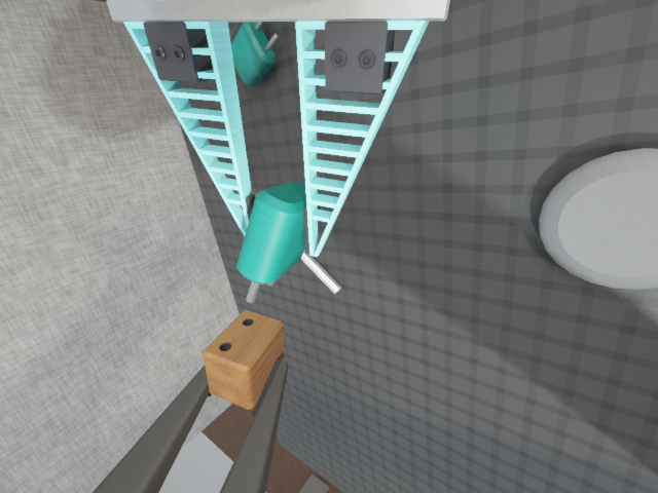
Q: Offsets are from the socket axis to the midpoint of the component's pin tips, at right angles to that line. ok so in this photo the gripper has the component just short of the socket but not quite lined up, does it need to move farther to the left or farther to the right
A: farther to the left
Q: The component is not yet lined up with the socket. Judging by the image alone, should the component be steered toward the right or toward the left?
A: Toward the left
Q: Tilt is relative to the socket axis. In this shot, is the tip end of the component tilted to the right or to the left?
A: It's tilted to the left.
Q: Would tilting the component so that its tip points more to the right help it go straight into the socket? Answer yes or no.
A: yes
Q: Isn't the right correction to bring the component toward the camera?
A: Yes
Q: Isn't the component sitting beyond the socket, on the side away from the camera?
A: Yes
